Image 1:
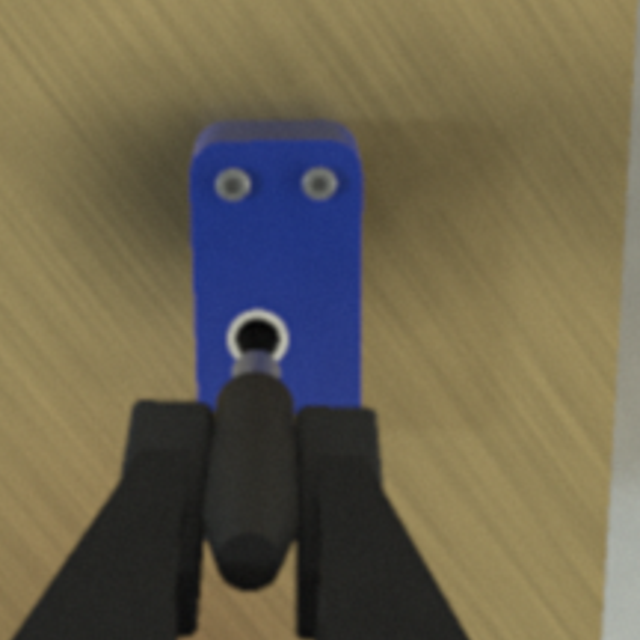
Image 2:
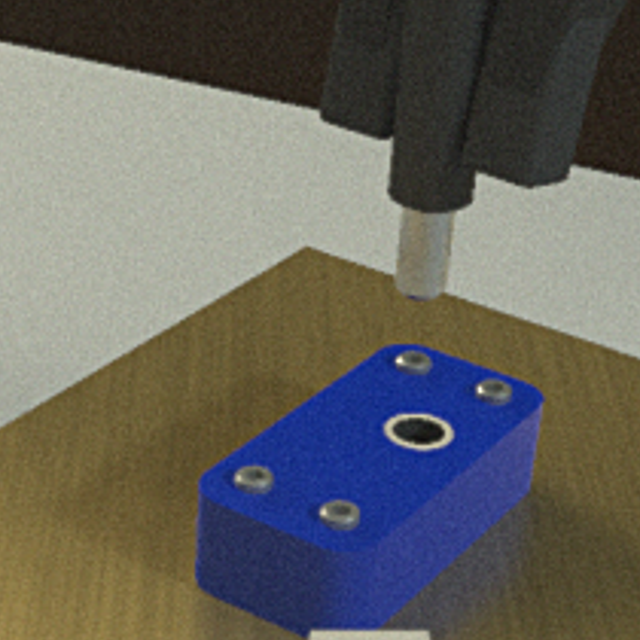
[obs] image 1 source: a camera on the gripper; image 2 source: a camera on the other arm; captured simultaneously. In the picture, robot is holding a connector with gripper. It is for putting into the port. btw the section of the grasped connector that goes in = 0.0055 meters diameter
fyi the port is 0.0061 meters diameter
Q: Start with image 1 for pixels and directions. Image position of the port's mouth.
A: (257, 339)

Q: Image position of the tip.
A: (256, 370)

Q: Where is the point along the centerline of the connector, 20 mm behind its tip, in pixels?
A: (253, 444)

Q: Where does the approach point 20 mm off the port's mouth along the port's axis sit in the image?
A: (255, 400)

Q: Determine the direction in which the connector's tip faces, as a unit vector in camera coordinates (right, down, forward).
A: [-0.02, -0.27, 0.96]

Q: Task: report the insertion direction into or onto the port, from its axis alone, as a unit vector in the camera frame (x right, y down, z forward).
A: [-0.02, -0.27, 0.96]

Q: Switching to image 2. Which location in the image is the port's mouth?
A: (418, 431)

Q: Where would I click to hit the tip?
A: (419, 292)

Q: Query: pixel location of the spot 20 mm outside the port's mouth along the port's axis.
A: (437, 269)

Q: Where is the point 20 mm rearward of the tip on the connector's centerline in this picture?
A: (439, 110)

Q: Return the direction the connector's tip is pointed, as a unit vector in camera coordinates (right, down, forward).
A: [-0.05, 0.82, 0.57]

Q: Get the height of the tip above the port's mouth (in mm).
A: 18

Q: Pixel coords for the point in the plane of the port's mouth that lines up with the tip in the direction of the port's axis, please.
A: (403, 442)

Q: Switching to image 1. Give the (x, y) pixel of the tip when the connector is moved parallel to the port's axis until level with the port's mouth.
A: (258, 315)

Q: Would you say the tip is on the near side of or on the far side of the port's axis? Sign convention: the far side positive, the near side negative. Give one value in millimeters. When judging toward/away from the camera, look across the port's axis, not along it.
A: -3

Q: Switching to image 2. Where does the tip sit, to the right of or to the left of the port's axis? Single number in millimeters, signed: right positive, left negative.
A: -2

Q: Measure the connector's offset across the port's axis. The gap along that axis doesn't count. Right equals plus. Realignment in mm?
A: 2 mm
